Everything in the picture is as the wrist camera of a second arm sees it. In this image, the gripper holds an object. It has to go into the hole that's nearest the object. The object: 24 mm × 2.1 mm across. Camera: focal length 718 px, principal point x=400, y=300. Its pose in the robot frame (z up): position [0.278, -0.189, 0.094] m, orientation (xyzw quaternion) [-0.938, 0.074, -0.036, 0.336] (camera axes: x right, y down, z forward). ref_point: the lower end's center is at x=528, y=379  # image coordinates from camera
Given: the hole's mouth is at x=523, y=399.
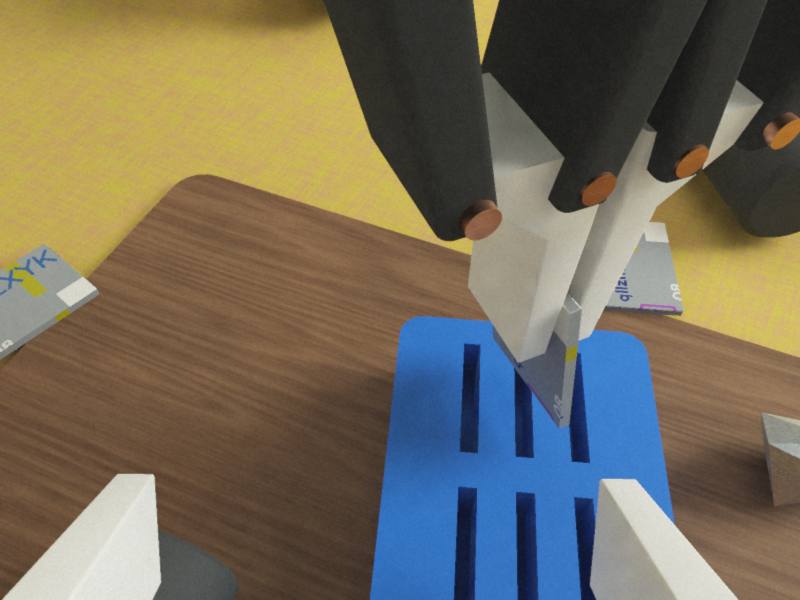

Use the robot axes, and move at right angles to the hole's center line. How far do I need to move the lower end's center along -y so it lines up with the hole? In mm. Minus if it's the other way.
-0.4

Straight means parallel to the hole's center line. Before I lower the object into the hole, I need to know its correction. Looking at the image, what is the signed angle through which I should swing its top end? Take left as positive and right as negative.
-7.9°

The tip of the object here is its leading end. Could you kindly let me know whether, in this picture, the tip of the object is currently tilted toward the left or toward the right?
The tip is tilted toward the right.

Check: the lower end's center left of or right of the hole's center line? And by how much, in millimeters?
0.0 mm

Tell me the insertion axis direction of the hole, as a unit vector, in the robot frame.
[0.00, 0.00, -1.00]

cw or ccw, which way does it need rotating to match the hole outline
cw

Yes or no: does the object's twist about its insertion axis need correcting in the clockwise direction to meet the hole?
Yes

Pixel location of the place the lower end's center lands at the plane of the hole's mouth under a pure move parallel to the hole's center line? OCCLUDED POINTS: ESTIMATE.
x=522, y=401

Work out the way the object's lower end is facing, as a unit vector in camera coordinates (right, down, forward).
[0.11, 0.66, 0.74]

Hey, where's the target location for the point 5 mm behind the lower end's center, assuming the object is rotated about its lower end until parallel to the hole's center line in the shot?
x=533, y=364

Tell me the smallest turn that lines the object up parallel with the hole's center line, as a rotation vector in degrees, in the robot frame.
[4, 7, 0]

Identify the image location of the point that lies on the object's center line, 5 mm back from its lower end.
x=529, y=363

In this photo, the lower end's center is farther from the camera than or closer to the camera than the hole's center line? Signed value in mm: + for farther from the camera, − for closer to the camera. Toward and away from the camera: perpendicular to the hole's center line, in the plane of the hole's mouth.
-0.5

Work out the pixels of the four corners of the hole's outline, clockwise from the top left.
x=513, y=347, x=530, y=348, x=533, y=458, x=515, y=456

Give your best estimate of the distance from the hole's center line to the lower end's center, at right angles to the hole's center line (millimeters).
0.5
